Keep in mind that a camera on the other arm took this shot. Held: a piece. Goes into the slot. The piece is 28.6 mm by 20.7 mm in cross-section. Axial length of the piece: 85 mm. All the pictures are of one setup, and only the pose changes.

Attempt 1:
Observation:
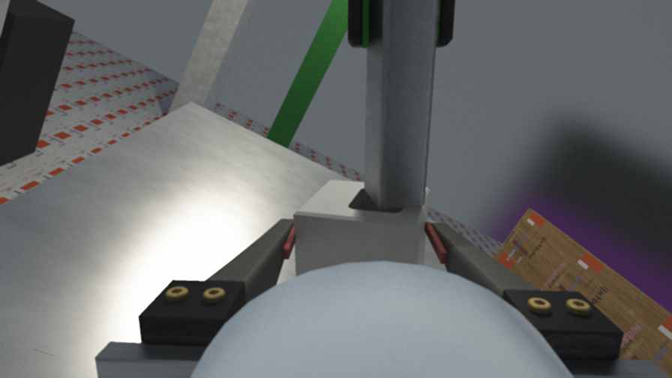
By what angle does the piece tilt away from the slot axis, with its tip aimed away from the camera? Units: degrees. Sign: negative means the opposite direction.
1.2

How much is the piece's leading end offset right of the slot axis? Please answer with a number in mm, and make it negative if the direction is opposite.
5.7

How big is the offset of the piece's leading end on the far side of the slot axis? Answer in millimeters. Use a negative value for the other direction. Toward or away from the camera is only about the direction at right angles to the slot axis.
1.2
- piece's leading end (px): (392, 195)
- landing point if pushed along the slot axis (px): (392, 198)
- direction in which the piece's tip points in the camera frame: [0.00, 0.94, 0.34]

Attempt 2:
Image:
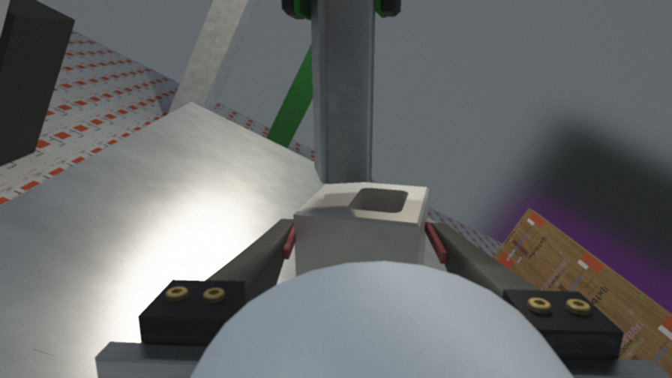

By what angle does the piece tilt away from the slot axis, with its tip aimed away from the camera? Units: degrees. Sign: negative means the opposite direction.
0.0

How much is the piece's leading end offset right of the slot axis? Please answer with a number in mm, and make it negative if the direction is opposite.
-16.7

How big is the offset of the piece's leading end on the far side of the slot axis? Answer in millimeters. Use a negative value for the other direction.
-3.5
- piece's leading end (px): (341, 173)
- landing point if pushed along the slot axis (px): (341, 201)
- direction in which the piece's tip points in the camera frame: [0.00, 0.95, 0.32]

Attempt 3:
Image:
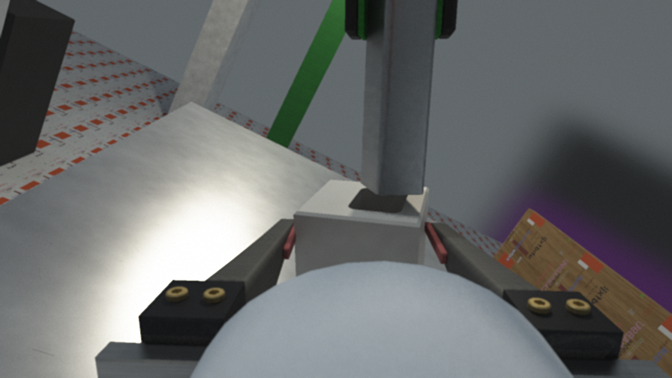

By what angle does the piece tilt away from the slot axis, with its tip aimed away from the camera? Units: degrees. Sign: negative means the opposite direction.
-6.2

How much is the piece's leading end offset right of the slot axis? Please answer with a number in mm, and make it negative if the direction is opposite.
4.5

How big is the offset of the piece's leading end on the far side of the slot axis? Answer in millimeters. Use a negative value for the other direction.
-0.3
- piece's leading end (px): (390, 188)
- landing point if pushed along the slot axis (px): (389, 199)
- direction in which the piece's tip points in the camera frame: [-0.03, 0.98, 0.22]

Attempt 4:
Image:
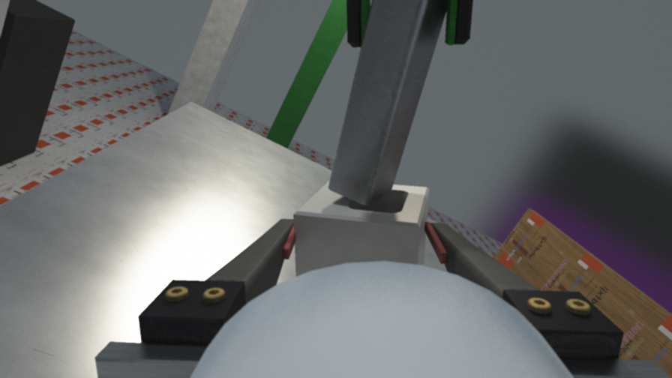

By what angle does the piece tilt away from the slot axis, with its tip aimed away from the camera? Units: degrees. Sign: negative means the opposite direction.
5.1

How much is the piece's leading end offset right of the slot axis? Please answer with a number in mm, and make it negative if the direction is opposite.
-8.4

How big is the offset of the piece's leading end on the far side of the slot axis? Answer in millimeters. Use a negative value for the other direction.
3.0
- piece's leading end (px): (360, 189)
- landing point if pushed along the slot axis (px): (360, 196)
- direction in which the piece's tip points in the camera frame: [-0.22, 0.89, 0.41]

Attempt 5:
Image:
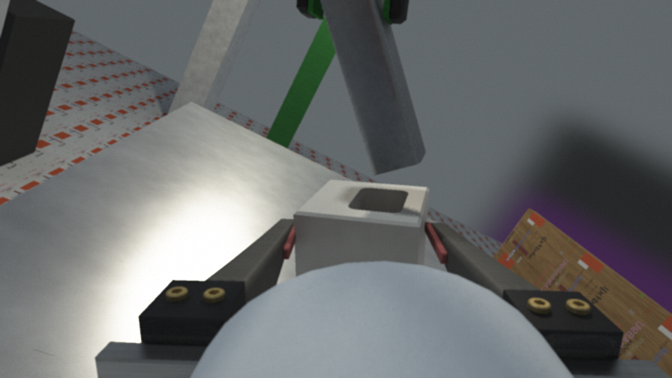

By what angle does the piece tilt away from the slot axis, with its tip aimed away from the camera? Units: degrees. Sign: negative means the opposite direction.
-5.5

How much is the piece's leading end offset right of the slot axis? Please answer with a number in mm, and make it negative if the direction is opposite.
8.6

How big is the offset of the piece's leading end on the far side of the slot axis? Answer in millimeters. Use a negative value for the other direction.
3.7
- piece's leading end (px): (400, 163)
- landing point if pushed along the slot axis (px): (399, 197)
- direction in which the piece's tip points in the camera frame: [0.30, 0.94, 0.18]

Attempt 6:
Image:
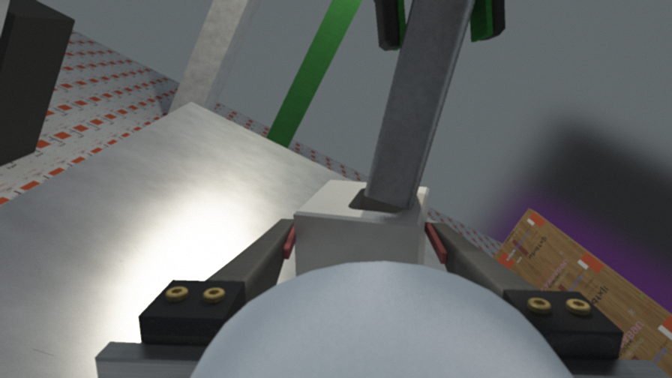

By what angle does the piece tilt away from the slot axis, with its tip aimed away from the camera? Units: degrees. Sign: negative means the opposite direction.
2.3

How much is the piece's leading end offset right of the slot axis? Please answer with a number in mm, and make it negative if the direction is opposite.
5.3

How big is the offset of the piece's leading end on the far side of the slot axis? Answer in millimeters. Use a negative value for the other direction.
-1.1
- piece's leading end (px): (392, 192)
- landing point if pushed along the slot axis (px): (391, 200)
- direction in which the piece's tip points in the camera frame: [-0.20, 0.91, 0.37]

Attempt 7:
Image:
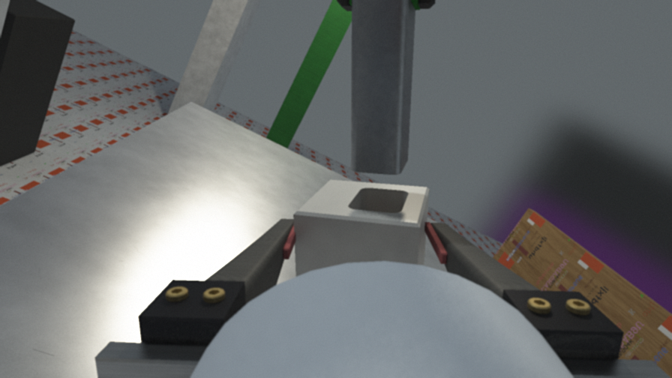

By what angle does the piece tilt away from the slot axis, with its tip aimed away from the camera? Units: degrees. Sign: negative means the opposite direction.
0.0

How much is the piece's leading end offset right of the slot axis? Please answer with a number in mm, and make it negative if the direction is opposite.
0.0

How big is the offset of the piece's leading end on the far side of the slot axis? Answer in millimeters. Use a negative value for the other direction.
0.0
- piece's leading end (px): (380, 165)
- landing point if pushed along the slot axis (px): (379, 199)
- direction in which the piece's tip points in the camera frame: [0.00, 0.95, 0.32]

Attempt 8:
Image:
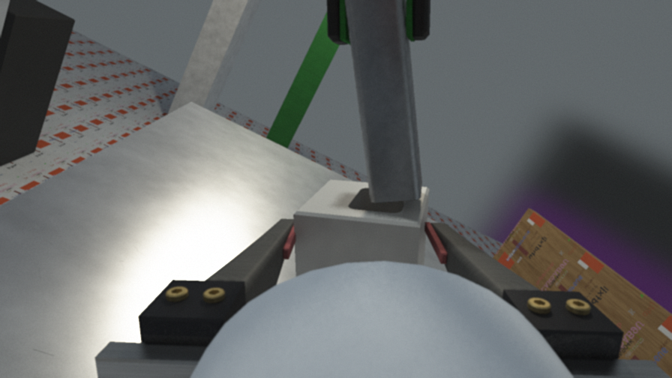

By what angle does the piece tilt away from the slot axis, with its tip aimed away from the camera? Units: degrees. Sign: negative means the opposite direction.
-1.8

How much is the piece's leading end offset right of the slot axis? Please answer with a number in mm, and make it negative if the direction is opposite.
7.6

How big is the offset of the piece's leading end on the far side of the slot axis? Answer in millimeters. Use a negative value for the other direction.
-1.4
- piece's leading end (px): (397, 191)
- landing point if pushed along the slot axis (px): (397, 200)
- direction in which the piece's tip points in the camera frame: [0.14, 0.95, 0.27]
